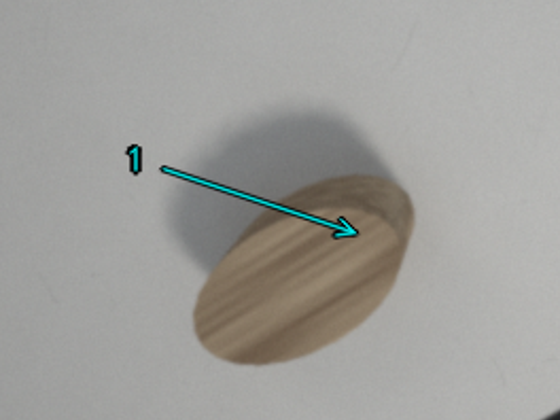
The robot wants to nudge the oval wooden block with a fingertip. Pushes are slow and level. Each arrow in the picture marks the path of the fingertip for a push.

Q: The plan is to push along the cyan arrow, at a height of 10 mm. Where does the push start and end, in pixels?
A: From (163, 168) to (354, 232)

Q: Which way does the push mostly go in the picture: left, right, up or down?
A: right

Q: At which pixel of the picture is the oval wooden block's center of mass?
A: (308, 267)

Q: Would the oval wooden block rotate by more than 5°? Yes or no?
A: Yes
